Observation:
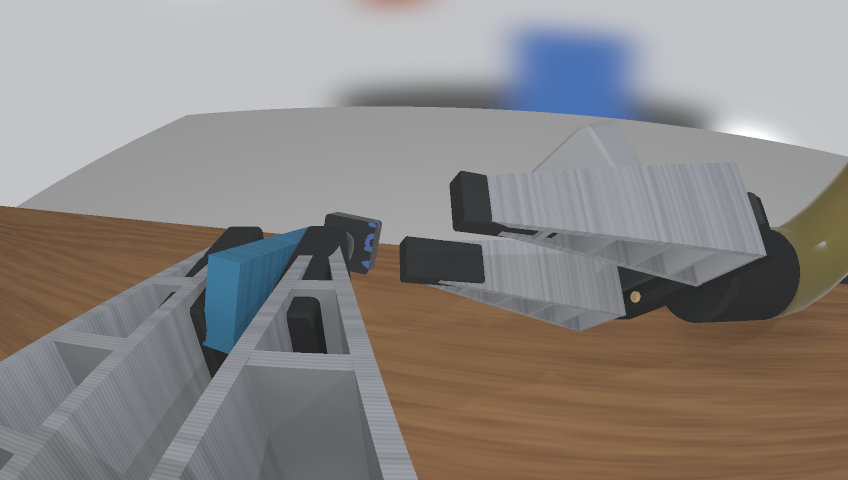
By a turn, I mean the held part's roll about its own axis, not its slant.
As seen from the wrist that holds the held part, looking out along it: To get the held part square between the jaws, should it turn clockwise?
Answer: no
